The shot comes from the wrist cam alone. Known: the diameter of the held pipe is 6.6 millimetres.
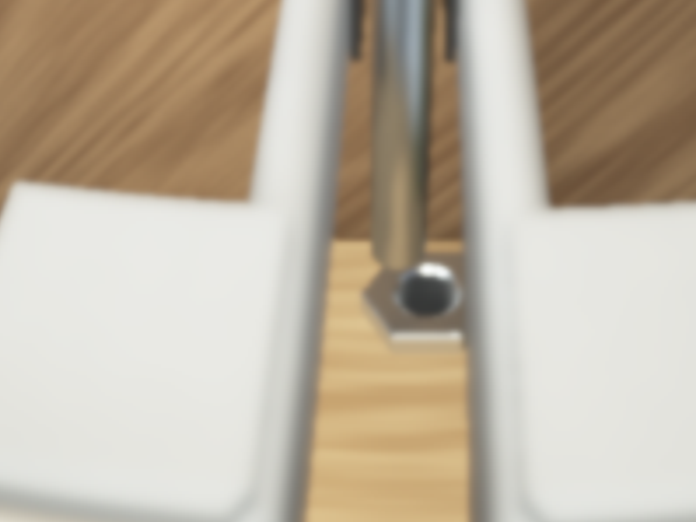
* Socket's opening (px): (427, 291)
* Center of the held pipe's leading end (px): (397, 248)
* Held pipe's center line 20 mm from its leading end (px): (401, 134)
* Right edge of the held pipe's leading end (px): (425, 249)
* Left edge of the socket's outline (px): (397, 291)
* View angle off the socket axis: 38°
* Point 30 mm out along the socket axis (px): (430, 127)
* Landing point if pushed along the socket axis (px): (398, 300)
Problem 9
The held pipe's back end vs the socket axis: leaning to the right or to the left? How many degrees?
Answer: 1° right
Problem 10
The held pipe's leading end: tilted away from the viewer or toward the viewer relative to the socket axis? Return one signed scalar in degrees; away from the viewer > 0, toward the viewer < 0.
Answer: 1
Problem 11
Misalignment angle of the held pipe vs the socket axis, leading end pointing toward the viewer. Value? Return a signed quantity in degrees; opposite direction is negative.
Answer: -1
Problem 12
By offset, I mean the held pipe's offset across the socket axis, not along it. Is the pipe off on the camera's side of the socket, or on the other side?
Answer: the camera's side
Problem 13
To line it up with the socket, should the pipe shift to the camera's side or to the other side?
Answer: the other side
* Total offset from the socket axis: 3.9 mm
